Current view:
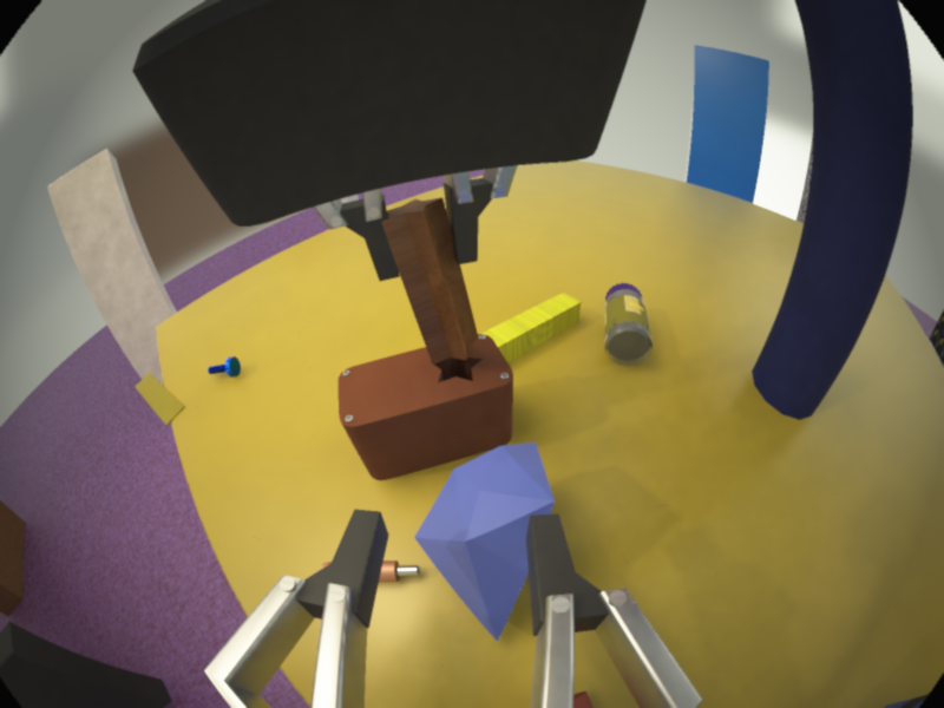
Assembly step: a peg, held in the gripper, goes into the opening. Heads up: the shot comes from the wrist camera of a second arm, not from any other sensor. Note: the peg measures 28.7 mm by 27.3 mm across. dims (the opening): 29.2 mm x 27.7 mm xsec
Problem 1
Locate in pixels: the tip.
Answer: [451, 347]
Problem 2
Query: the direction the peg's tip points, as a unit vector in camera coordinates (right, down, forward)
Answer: [0.21, 0.74, 0.64]
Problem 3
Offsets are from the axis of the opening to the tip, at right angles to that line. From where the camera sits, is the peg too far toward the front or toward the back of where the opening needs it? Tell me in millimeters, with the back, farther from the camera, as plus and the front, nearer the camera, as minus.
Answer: +4.8 mm
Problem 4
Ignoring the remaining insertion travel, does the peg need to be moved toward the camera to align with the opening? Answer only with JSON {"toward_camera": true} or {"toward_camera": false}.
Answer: {"toward_camera": true}
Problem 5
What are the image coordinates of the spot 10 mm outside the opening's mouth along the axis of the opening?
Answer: [454, 351]
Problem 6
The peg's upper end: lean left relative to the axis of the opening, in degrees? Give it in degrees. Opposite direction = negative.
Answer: +7
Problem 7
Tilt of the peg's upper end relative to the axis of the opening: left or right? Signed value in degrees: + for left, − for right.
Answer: +7
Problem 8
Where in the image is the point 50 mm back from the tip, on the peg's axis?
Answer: [425, 262]
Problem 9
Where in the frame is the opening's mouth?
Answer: [456, 365]
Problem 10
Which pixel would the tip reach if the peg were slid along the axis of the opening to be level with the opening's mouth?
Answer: [453, 360]
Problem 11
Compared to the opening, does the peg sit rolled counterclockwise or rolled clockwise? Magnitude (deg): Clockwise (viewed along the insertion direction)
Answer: Clockwise, 3°
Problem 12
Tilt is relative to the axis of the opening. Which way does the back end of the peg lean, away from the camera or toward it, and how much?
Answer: Away from the camera, 2 degrees.
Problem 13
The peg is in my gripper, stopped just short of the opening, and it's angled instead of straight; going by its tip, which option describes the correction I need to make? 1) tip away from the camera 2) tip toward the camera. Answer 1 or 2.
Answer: 1
